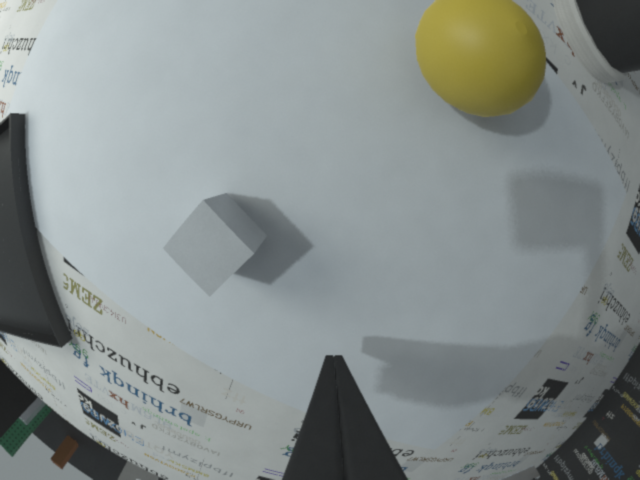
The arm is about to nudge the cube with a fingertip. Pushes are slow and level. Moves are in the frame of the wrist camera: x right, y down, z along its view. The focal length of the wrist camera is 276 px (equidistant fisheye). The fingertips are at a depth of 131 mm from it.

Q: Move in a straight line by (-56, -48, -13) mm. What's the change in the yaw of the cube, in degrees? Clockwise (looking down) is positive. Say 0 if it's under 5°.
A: 22
